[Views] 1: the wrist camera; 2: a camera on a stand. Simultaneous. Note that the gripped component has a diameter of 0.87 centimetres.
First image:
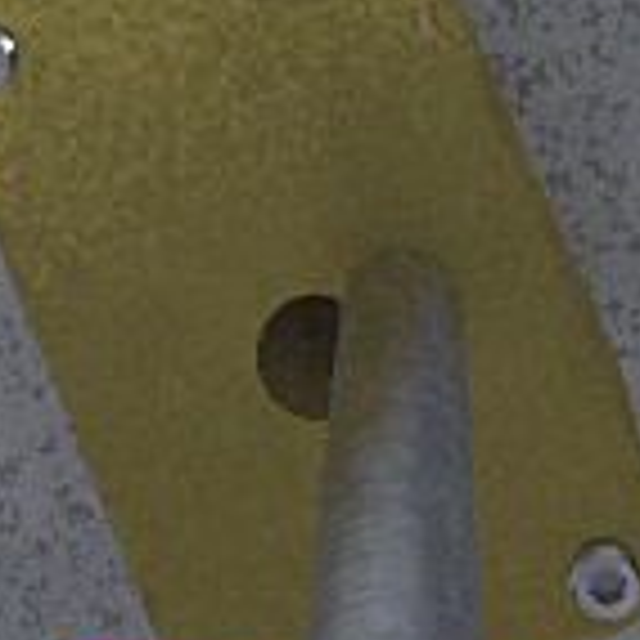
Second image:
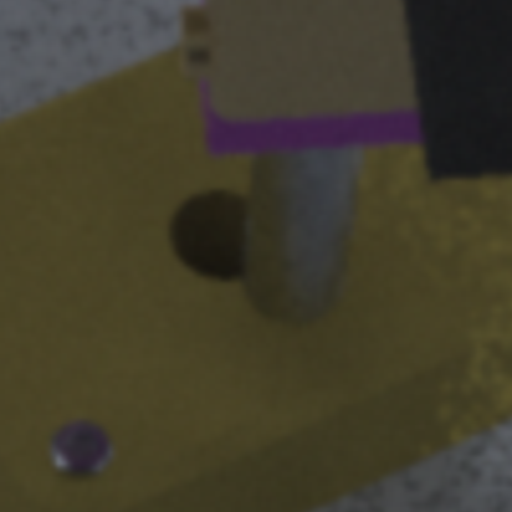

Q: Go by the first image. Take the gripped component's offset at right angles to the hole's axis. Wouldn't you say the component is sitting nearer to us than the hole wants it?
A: Yes
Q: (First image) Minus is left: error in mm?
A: 5.6 mm
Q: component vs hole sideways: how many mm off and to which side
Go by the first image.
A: 5.6 mm, right
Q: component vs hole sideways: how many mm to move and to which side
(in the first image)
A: 5.6 mm, left
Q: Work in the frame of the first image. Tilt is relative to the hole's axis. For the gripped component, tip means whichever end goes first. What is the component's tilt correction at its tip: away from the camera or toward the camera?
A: The tip needs 5° away from the camera.
